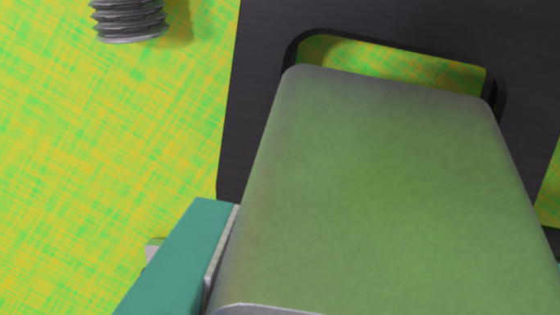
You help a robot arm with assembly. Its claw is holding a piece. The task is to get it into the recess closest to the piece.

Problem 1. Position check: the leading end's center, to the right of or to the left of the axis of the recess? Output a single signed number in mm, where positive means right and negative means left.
-2.8
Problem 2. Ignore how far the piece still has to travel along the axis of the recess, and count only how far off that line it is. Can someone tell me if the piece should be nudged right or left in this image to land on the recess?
It should be nudged right.
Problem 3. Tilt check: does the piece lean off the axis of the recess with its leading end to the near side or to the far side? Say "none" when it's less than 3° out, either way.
near side
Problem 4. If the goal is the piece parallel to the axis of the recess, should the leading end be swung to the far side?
yes
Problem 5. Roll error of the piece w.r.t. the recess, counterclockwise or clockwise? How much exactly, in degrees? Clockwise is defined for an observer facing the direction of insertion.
0°
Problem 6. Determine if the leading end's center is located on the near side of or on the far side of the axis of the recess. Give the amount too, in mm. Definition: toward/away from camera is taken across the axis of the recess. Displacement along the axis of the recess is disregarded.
near side, 1.0 mm
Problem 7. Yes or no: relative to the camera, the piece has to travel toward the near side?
No
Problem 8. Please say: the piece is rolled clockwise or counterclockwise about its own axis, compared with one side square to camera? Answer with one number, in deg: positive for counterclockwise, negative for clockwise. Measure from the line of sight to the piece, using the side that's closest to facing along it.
-14
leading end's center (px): (374, 151)
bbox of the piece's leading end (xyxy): [261, 58, 498, 229]
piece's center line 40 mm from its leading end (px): (377, 273)
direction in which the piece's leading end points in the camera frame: [0.00, -0.46, 0.89]
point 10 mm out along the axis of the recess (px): (385, 145)
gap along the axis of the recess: 14.7 mm
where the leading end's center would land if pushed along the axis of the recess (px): (373, 126)
